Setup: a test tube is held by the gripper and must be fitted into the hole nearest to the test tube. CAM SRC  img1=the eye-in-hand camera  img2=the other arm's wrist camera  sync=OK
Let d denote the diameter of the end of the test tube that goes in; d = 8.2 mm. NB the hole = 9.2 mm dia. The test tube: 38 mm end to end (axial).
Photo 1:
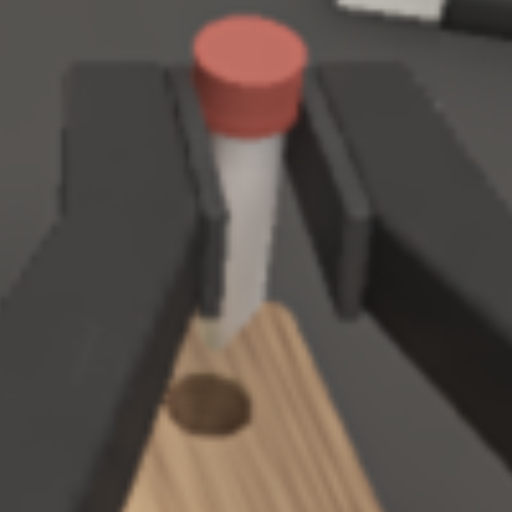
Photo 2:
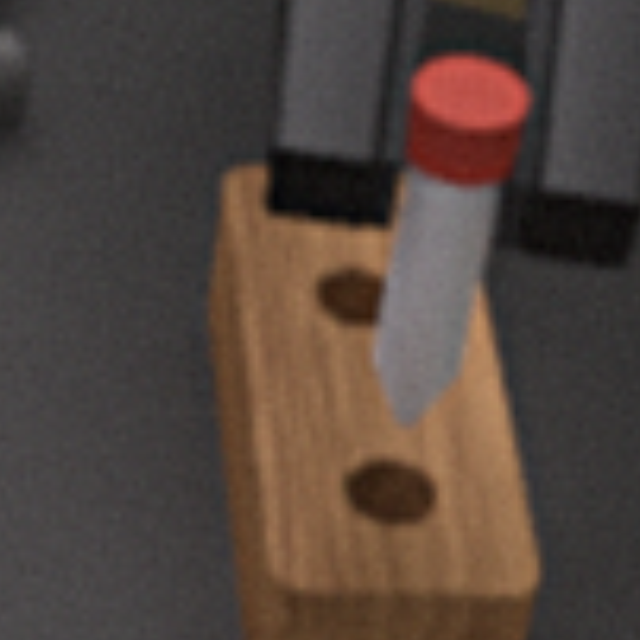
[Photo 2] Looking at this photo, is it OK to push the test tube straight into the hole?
Yes. It's lined up and straight, so guide it straight in.
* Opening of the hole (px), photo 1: (208, 403)
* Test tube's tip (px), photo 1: (215, 343)
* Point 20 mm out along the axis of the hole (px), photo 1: (225, 267)
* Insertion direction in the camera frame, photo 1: [0.00, 0.77, 0.64]
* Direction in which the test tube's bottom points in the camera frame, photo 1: [0.00, 0.77, 0.64]
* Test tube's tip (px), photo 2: (405, 419)
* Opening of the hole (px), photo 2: (391, 490)
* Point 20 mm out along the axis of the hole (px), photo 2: (422, 332)
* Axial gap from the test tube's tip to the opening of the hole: 9.2 mm
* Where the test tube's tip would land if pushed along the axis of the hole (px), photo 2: (391, 490)
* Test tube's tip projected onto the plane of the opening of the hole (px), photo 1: (208, 403)
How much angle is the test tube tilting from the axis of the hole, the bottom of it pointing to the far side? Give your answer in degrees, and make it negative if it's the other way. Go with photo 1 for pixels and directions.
0
